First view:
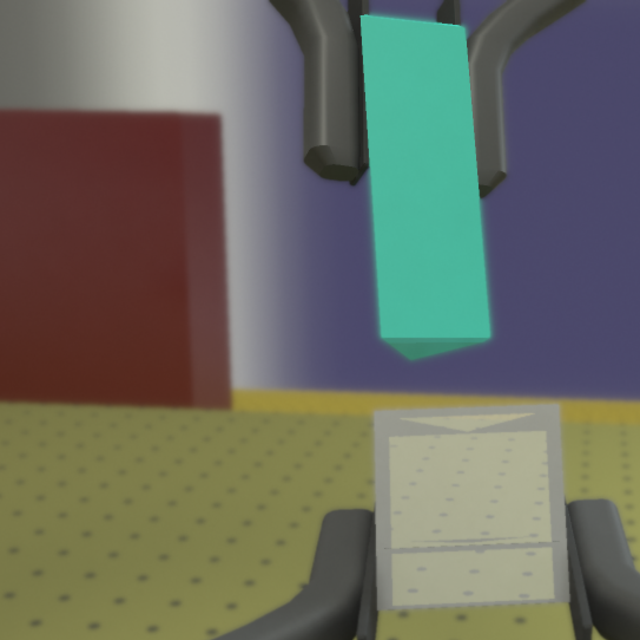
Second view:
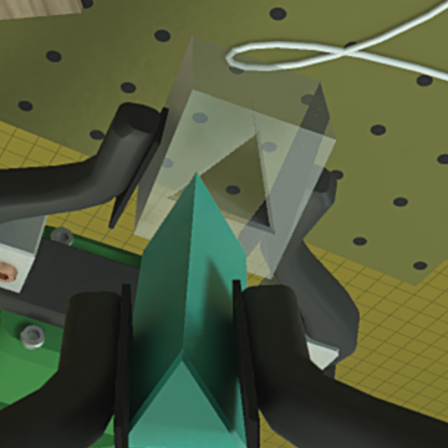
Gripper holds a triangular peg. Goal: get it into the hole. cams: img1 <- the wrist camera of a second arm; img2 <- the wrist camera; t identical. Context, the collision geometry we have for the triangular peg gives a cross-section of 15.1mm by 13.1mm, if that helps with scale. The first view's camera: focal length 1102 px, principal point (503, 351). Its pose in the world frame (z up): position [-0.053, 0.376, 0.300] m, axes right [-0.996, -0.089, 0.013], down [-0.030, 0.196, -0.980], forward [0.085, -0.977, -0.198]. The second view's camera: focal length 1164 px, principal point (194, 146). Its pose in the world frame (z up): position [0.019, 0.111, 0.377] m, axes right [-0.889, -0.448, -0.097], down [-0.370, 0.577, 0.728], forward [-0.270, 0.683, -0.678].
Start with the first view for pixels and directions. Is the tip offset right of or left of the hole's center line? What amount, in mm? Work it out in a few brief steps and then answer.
Tip at (427, 349), hole at (467, 421)
Gap along the axis ≈ 9.5 mm
Pushed straight in, it lands at (429, 419)
Its miss has a component of 37.9 px left
Scale that way ≈ 7.51 px/mm
Offset = 37.9 / 7.51 = 5.0 mm
So: 5.0 mm left
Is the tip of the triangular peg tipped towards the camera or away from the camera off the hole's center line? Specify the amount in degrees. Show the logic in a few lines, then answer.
Tip at (427, 349)
30 mm back along its center line: (412, 137)
If it were straight, that would be at (421, 137)
The difference has a component of 0.1 px towards the camera
At about 2.84 px/mm, that's 0.1 / 2.84 = 0.0 mm
Its back end leans asin(0.0 / 30) = 0° that way
So: 0°
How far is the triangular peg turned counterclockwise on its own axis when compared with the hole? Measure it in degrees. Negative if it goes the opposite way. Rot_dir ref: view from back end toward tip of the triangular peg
+20
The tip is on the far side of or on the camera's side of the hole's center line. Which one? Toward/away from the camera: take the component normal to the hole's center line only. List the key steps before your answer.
The first view: tip at (427, 349), hole at (467, 421)
The second view: tip at (195, 224), hole at (233, 188)
Let g be the gap along the axis, d the offset away from the first view's camera, and s the offset to the right in the first view
s ≈ -5.0 mm
In the first view it looks 9.8 mm out along the axis: 0.99 g - 0.14 d = 9.8
In the second view it looks 4.9 mm out along the axis: 0.45 g - 0.81 d + 0.37 s = 4.9
Solving: g = 9.5 mm, d = -3.1 mm
So: Camera's side
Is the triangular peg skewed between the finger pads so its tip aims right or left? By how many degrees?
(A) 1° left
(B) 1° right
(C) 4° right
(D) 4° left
C
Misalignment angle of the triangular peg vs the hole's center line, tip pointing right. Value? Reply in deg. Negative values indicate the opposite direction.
+2
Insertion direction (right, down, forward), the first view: [0.04, 0.98, -0.20]
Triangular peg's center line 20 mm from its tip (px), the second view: (190, 296)
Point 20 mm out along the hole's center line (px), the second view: (238, 253)
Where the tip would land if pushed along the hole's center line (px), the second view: (195, 194)
